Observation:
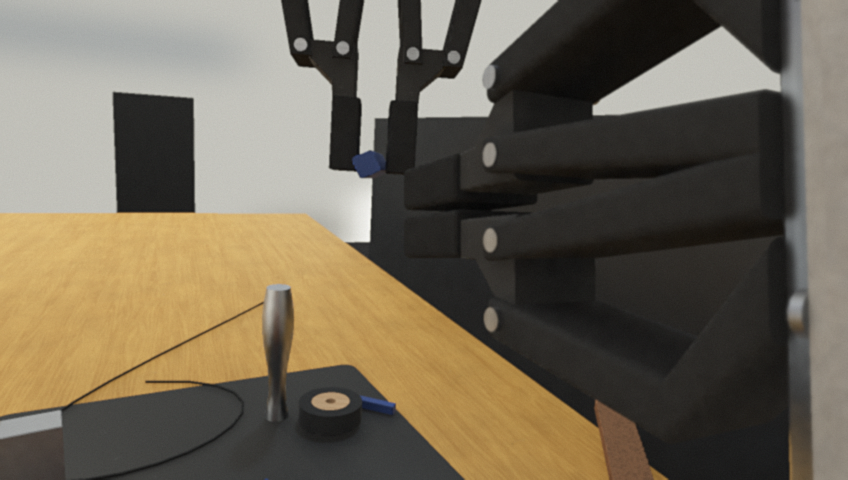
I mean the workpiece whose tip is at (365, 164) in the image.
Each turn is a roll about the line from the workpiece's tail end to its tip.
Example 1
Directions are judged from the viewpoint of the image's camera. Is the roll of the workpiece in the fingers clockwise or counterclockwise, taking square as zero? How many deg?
27 deg counterclockwise
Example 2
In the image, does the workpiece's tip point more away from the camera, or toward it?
toward
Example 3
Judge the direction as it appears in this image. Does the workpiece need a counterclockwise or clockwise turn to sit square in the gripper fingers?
clockwise
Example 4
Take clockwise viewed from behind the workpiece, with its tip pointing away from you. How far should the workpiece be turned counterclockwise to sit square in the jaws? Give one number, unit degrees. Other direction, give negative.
27
